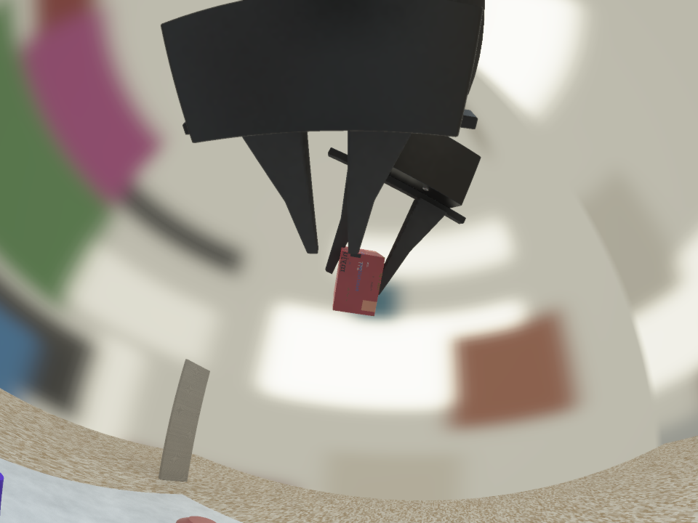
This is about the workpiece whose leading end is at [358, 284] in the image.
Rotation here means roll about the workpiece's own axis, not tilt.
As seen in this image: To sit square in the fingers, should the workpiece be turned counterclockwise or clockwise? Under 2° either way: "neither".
clockwise
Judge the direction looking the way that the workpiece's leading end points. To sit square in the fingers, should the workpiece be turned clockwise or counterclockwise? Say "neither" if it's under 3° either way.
counterclockwise
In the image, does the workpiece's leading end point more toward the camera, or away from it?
toward
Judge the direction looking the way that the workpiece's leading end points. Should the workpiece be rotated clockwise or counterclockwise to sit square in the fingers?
counterclockwise
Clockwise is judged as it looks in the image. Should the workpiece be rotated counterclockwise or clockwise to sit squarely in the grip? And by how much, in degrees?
clockwise, 17°
